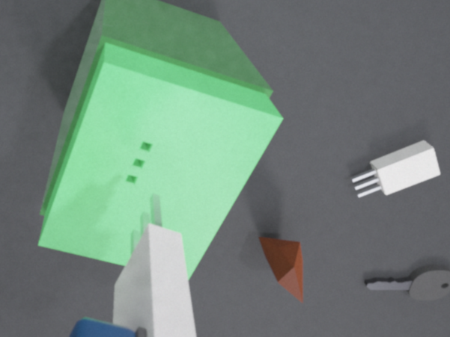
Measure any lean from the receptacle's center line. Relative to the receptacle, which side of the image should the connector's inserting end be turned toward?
Left
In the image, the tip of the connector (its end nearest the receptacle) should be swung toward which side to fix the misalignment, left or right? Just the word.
left
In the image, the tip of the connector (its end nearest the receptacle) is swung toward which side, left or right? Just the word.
right
